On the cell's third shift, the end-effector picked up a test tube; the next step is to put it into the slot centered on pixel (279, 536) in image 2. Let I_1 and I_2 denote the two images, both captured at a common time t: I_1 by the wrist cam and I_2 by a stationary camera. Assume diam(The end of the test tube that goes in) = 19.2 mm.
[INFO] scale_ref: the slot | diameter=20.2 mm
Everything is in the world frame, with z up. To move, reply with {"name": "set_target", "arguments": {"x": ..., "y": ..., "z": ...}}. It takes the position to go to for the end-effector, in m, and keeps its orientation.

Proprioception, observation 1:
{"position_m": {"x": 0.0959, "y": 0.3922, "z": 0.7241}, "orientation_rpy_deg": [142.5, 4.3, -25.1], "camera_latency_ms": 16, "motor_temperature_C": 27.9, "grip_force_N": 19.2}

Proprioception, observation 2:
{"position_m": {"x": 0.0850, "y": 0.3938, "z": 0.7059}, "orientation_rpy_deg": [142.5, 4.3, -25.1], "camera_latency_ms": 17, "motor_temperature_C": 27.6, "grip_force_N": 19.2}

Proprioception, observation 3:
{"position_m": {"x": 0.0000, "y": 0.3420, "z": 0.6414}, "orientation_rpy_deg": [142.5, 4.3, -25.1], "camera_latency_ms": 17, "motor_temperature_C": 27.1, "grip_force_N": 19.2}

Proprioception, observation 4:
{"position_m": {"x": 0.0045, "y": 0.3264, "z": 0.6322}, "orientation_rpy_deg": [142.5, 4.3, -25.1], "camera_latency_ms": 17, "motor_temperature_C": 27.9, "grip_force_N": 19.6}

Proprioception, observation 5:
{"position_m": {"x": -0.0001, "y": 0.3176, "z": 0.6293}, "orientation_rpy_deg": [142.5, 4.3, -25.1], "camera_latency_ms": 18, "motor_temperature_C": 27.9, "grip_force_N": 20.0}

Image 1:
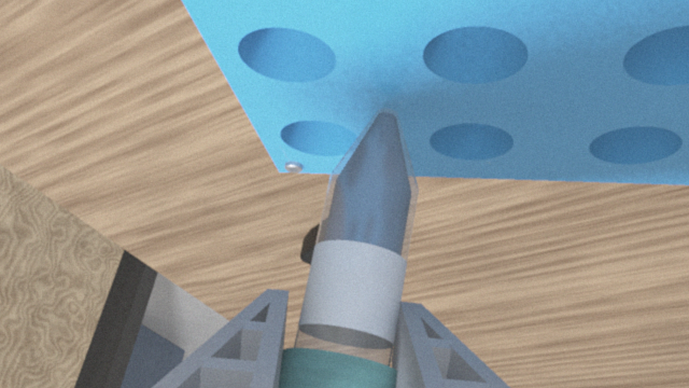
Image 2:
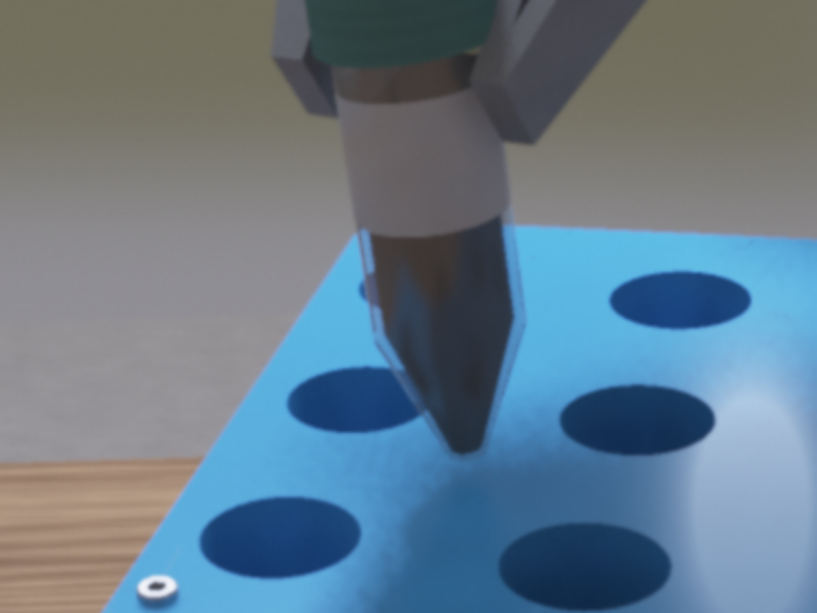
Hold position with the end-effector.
{"name": "set_target", "arguments": {"x": -0.0001, "y": 0.3176, "z": 0.6293}}
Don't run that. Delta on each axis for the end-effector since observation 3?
{"x": -0.0001, "y": -0.0244, "z": -0.0121}
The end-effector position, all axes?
{"x": -0.0001, "y": 0.3176, "z": 0.6293}
